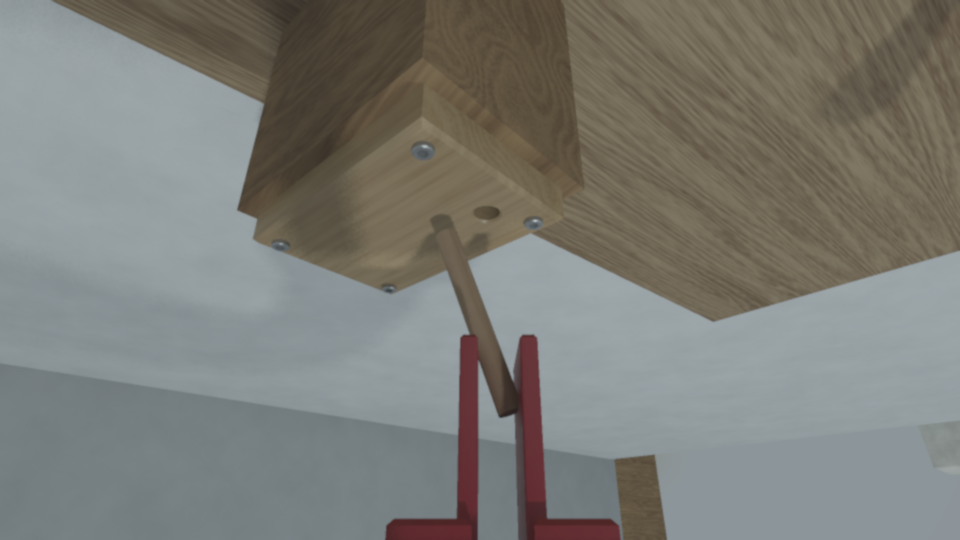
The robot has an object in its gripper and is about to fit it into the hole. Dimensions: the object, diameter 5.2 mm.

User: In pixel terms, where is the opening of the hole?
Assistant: [486, 214]
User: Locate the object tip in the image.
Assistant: [446, 235]
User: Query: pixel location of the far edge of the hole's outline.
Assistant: [485, 221]
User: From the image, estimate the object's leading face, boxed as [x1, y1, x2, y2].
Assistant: [435, 228, 456, 241]
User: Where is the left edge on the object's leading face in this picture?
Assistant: [435, 238]
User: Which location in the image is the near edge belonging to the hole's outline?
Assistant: [487, 207]
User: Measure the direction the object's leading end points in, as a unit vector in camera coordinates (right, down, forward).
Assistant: [-0.32, -0.83, 0.46]
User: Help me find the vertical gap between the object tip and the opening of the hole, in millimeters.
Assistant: 7
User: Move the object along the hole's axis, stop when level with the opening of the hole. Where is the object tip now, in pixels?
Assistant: [447, 211]
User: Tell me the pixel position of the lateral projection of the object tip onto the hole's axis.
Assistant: [486, 238]
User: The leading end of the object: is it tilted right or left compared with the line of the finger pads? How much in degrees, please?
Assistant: 19° left
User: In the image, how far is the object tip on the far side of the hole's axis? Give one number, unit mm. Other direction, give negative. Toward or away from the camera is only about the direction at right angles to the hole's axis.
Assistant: -1
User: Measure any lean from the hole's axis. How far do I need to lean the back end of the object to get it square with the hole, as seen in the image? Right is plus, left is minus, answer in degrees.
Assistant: -19°
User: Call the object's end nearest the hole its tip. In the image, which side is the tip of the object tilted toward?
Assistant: Left
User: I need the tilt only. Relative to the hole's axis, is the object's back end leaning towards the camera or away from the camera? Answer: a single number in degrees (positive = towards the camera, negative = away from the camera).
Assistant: 2
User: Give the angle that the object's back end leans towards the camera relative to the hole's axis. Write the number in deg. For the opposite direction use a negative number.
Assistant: 2
